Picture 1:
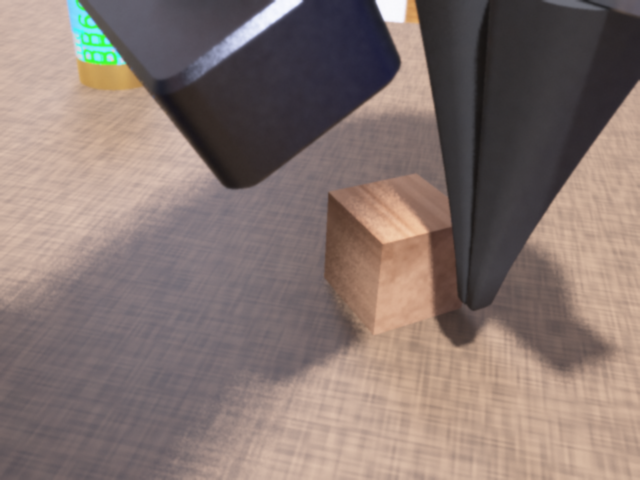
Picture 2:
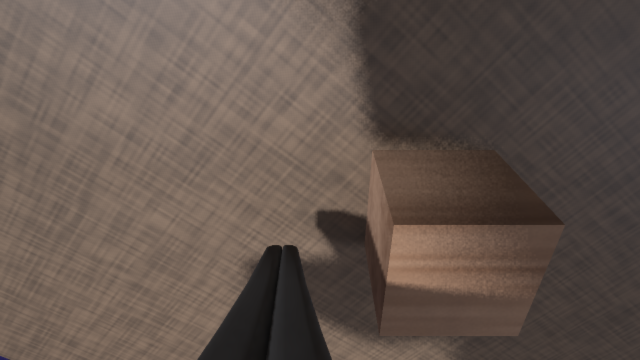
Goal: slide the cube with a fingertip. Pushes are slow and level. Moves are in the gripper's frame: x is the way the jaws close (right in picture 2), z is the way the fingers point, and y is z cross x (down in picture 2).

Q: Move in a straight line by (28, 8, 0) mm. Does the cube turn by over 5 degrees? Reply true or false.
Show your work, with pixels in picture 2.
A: The push goes from (283, 253) to (392, 276).
In picture 2, it goes mostly right.
The center of mass is at (440, 237). Projected to the push's height, it's at (449, 256).
The push's line passes below the center of mass.
Pushing right, below the center of mass, turns it counterclockwise.
Answer: true

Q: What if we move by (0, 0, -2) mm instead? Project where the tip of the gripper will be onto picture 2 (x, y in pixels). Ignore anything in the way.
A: (282, 258)

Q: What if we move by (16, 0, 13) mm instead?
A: (346, 221)

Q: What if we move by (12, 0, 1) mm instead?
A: (331, 250)
